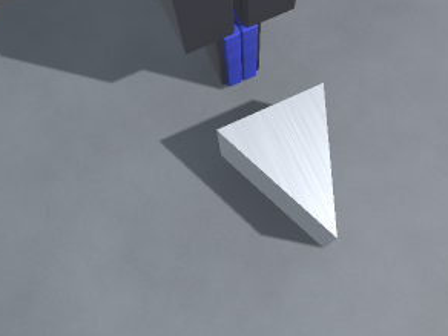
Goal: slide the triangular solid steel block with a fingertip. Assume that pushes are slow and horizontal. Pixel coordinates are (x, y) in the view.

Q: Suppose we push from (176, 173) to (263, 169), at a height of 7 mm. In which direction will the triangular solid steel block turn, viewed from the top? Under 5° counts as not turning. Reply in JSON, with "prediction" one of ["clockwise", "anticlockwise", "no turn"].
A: {"prediction": "clockwise"}
